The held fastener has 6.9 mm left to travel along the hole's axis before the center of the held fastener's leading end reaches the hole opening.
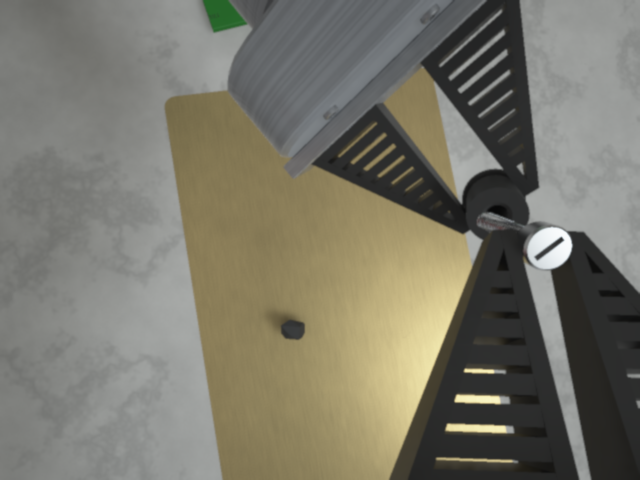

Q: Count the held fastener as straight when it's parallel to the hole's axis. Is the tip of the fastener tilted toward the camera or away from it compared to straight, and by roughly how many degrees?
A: Away from the camera, 2°
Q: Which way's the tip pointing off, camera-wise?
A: Away from the camera.
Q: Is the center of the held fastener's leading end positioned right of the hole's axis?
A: no
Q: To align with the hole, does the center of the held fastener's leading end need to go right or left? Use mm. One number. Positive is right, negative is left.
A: +3.2
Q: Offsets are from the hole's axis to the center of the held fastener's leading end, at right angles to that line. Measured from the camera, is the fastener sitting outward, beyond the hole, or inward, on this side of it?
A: Inward
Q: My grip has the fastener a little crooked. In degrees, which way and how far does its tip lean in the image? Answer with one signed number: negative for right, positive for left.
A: 21°
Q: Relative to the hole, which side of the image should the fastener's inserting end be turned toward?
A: Right
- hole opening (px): (497,215)
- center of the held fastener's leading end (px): (485,220)
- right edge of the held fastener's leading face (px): (494,218)
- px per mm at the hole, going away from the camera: 3.3
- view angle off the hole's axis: 16°
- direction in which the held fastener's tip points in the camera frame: [0.03, -0.23, 0.97]
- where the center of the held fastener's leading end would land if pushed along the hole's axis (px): (484,214)
